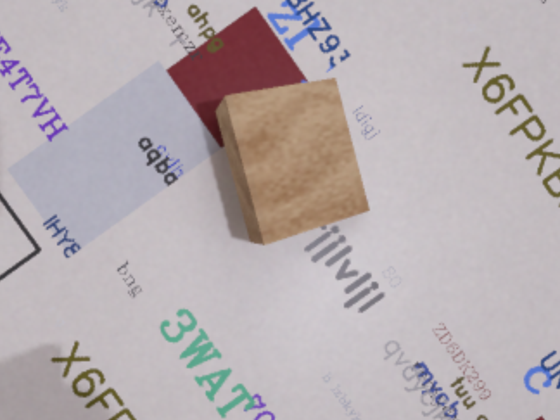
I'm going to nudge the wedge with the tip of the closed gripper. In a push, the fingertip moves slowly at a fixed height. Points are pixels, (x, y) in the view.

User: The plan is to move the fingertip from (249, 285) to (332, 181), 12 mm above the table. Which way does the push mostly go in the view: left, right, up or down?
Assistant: up

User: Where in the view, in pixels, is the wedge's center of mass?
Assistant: (281, 162)

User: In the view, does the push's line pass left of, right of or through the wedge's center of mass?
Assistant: Right of it

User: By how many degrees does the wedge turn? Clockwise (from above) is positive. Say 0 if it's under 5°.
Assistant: -24
